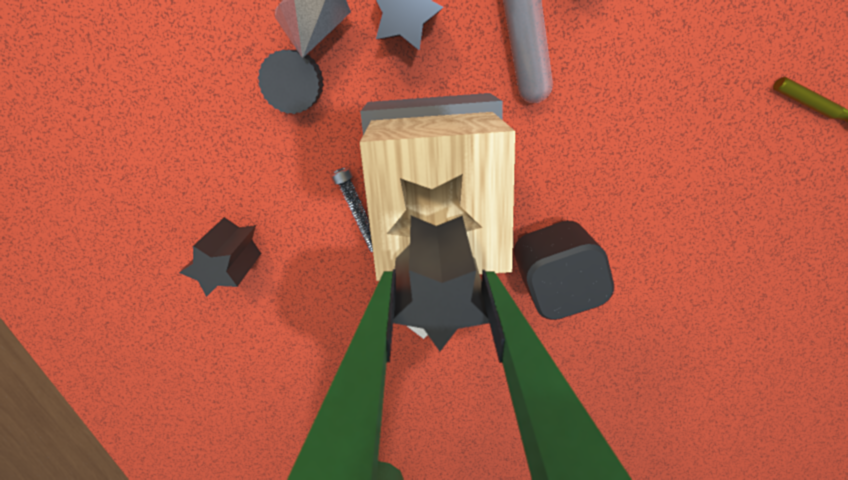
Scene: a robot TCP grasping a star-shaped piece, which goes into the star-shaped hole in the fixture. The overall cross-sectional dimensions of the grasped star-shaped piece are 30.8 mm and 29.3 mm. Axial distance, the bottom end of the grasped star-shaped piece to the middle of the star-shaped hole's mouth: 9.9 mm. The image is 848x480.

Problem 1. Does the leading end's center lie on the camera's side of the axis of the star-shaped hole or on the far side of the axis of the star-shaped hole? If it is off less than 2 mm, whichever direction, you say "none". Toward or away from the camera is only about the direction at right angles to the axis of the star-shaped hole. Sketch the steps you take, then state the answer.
Leading end at [435, 247], star-shaped hole at [433, 216]
Gap along the axis ≈ 9.9 mm
Pushed straight in, it lands at [434, 236]
Its miss has a component of 20.2 px away from the camera
Scale that way ≈ 2.33 px/mm
Offset = 20.2 / 2.33 = 8.7 mm
Final answer: Far side
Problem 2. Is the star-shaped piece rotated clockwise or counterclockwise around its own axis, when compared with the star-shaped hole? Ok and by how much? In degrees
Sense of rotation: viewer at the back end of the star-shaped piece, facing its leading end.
Clockwise, 4°
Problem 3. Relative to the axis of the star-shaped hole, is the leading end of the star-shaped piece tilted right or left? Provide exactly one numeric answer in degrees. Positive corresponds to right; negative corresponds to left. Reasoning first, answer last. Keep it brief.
Leading end at [435, 247]
30 mm back along its center line: [439, 289]
If it were straight, that would be at [440, 287]
The difference has a component of 1.0 px left
At about 3.16 px/mm, that's 1.0 / 3.16 = 0.3 mm
Its back end leans asin(0.3 / 30) = 1° that way, so its leading end points right
Final answer: 1
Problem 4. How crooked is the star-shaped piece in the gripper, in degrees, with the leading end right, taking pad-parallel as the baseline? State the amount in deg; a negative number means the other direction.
0
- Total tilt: 1°
